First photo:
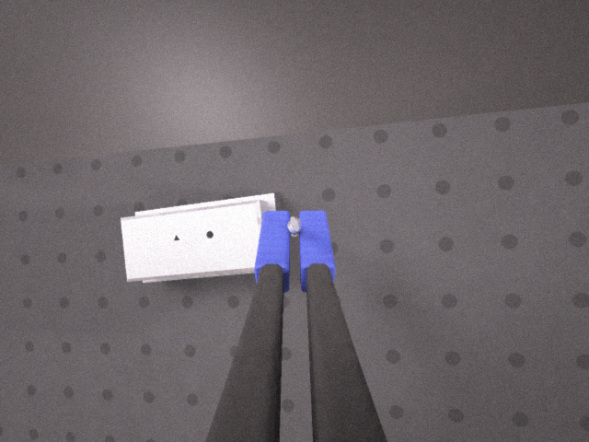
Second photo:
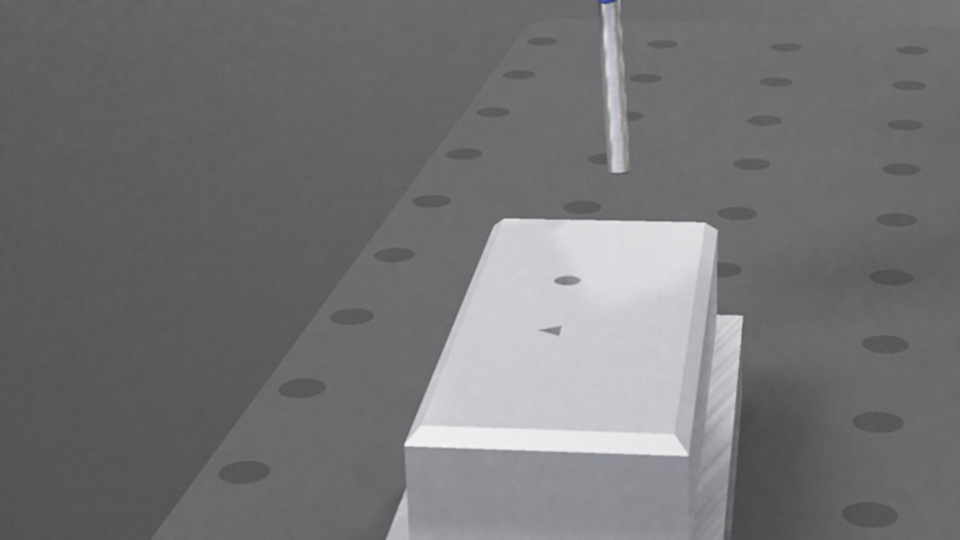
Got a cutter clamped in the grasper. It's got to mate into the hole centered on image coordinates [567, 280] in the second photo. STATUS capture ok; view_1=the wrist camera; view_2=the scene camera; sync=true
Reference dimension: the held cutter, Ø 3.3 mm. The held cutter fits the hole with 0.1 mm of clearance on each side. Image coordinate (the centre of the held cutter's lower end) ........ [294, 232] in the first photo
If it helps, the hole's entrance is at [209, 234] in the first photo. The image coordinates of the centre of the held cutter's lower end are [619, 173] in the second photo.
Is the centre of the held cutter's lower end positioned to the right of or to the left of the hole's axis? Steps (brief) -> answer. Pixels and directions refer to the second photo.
Leading end at [619, 173], hole at [567, 280]
Gap along the axis ≈ 1.5 mm
Pushed straight in, it lands at [619, 182]
Its miss has a component of 53.1 px to the right
Scale that way ≈ 7.11 px/mm
Offset = 53.1 / 7.11 = 7.5 mm
=> right

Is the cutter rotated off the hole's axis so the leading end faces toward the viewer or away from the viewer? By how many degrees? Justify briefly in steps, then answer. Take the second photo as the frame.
If it were straight, the cutter would be seen about 71° from end-on
It's seen about 82° from end-on
Its back end leans 82 - 71 = 11° away from the viewer, so its leading end points toward the viewer
=> 11° toward

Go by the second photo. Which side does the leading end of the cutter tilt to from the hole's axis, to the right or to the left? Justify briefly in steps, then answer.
Leading end at [619, 173]
20 mm back along its center line: [610, 38]
If it were straight, that would be at [618, 42]
The difference has a component of 7.0 px to the left
At about 6.84 px/mm, that's 7.0 / 6.84 = 1.0 mm
Its back end leans asin(1.0 / 20) = 3° that way, so its leading end points to the right
=> right

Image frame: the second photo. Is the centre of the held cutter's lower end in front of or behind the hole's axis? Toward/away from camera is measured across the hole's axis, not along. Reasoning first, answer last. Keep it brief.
The second photo: leading end at [619, 173], hole at [567, 280]
The first photo: leading end at [294, 232], hole at [209, 234]
Let g be the gap along the axis, d the offset away from the second photo's camera, and s the offset to the right in the second photo
s ≈ 7.5 mm
In the second photo it looks 15.9 mm out along the axis: 0.93 g + 0.37 d - 0.01 s = 15.9
In the first photo it looks -34.9 mm out along the axis: 0.46 g - 0.88 d - 0.08 s = -34.9
Solving: g = 1.4 mm, d = 39.7 mm
=> behind
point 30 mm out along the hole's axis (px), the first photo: [169, 240]
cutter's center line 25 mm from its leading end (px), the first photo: [294, 230]
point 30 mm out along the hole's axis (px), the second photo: [563, 61]
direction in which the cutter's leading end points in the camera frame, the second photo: [0.07, 0.98, 0.18]
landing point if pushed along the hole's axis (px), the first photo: [295, 232]

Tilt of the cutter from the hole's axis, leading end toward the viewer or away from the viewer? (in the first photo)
away

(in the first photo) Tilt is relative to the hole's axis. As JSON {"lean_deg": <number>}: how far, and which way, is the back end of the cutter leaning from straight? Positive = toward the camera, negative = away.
{"lean_deg": 11}

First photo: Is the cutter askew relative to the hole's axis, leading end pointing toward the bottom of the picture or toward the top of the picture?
down

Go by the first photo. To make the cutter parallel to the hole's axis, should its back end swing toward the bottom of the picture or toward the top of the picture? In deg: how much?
3° down
